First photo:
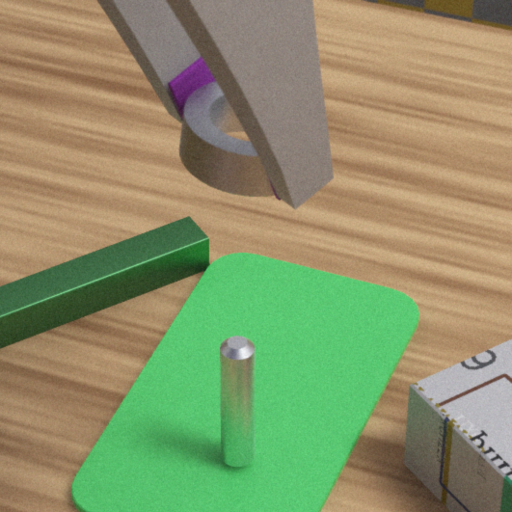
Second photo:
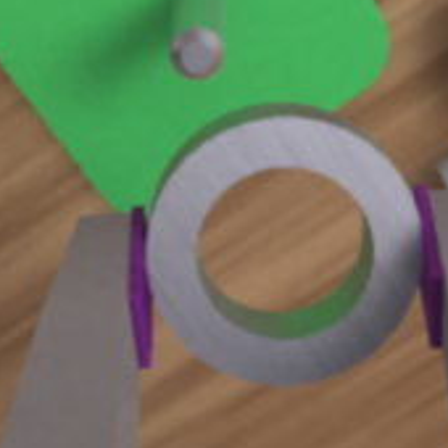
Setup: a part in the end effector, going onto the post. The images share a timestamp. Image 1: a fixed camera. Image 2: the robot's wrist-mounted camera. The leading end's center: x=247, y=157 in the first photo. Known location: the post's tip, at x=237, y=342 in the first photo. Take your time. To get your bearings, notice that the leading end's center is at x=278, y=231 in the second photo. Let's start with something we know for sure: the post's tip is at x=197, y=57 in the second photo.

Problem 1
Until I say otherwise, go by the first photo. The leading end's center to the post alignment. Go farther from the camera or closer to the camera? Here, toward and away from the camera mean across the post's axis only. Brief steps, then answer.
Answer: The first photo: leading end at x=247, y=157, post at x=237, y=342
The second photo: leading end at x=278, y=231, post at x=197, y=57
Let g be the gap along the axis, d the offset away from the first photo's camera, and s the offset to the right in the first photo
s ≈ 2.3 mm
In the first photo it looks 39.4 mm out along the axis: 0.74 g + 0.67 d = 39.4
In the second photo it looks 9.4 mm across the axis (right is positive): -0.85 d + 0.53 s = 9.4
Solving: g = 62.0 mm, d = -9.6 mm
Final answer: Farther

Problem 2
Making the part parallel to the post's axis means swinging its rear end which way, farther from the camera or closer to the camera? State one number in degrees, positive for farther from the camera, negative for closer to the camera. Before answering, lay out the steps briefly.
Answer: Leading end at x=247, y=157
10 mm back along its center line: x=253, y=117
If it were straight, that would be at x=247, y=119
The difference has a component of 1.6 px farther from the camera
At about 2.88 px/mm, that's 1.6 / 2.88 = 0.6 mm
Its rear end leans asin(0.6 / 10) = 3° that way, so its leading end points closer to the camera
Final answer: -3

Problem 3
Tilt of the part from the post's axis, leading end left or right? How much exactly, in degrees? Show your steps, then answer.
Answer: Leading end at x=247, y=157
10 mm back along its center line: x=253, y=117
If it were straight, that would be at x=247, y=119
The difference has a component of 5.7 px right
At about 4.8 px/mm, that's 5.7 / 4.8 = 1.2 mm
Its rear end leans asin(1.2 / 10) = 7° that way, so its leading end points left
Final answer: 7° left
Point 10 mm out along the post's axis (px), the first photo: x=237, y=310
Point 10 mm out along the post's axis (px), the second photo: x=196, y=75
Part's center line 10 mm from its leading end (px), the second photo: x=284, y=253
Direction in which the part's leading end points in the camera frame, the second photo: [-0.03, -0.23, 0.97]
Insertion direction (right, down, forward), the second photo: [-0.01, -0.35, 0.94]
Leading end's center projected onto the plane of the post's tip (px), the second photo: x=260, y=79
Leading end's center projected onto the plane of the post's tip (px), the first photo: x=247, y=370

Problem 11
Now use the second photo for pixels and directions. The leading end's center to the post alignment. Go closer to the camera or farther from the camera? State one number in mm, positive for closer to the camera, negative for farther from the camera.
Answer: 4.0

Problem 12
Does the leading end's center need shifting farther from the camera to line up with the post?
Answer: No
